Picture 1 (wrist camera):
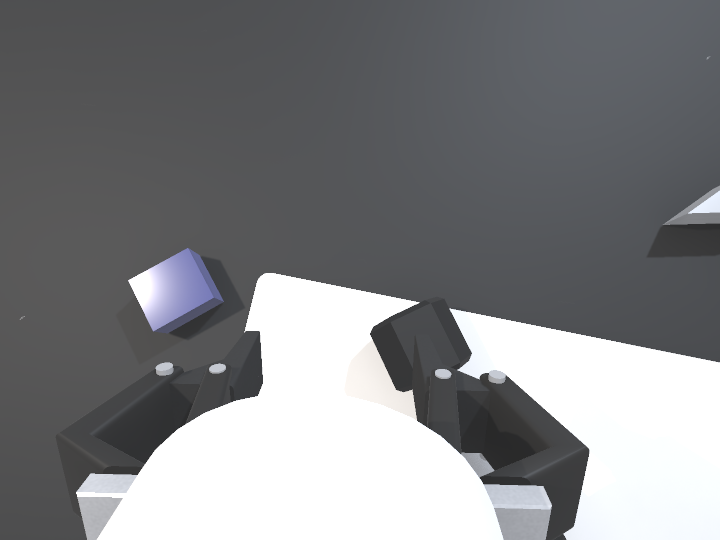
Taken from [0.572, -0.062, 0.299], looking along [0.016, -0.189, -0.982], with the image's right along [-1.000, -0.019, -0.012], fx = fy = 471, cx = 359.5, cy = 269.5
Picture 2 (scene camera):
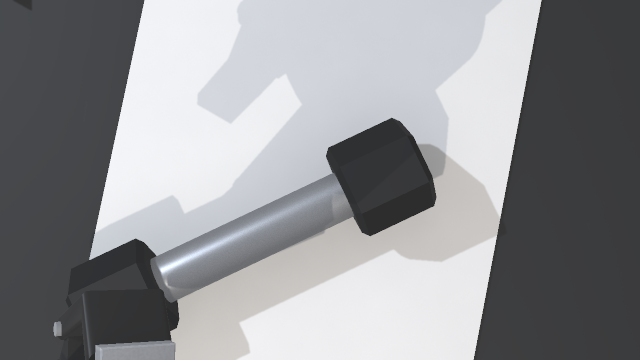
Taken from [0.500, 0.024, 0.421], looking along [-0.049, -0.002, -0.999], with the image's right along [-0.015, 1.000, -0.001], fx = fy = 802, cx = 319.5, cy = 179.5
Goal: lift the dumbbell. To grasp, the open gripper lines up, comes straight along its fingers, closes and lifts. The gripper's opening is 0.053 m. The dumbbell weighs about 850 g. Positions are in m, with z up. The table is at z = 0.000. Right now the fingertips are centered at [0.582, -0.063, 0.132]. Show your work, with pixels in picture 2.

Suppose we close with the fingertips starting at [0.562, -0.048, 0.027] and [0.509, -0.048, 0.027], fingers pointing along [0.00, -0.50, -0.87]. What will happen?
Open fingertips: [170, 344] and [173, 235]
Their height above the table: 0.027 m
Way in: clear.
The fingers overlap it by 0.013 m from their tips.
They meet a corner or a slope.
That's too steep for friction to hold.
Answer: It slips out of the fingers as they lift.
